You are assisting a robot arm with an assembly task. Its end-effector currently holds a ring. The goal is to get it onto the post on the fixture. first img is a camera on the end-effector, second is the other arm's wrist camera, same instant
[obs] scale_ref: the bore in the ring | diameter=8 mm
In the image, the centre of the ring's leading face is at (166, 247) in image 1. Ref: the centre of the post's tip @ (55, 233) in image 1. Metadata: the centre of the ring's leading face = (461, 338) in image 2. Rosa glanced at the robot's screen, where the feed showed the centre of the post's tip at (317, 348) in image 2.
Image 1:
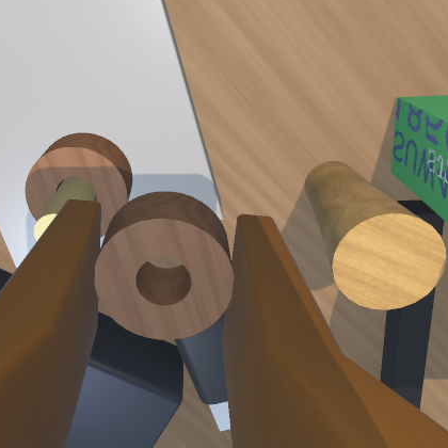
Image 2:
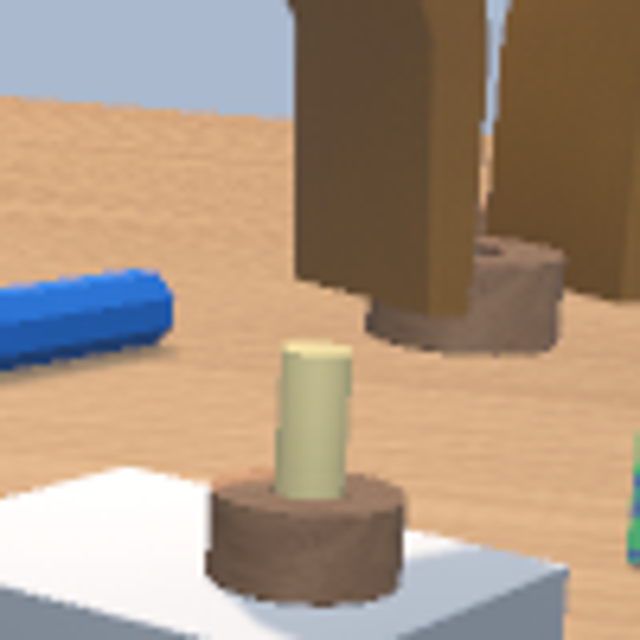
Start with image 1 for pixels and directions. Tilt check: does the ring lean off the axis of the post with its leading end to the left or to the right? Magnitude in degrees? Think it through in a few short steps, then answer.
Leading end at (166, 247)
10 mm back along its center line: (163, 284)
If it were straight, that would be at (163, 284)
The difference has a component of 0.0 px to the right
At about 6.95 px/mm, that's 0.0 / 6.95 = 0.0 mm
Its tail end leans asin(0.0 / 10) = 0° that way
Answer: 0°
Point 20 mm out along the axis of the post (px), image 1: (11, 315)
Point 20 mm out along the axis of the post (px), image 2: (330, 149)
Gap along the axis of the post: 0.1 mm
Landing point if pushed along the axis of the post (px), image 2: (461, 339)
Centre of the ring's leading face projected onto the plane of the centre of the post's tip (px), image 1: (166, 246)

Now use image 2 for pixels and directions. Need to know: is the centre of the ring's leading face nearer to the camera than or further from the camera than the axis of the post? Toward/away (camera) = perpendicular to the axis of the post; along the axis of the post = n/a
Further

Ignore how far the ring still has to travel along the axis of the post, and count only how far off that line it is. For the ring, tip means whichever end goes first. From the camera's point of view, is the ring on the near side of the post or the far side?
The far side.
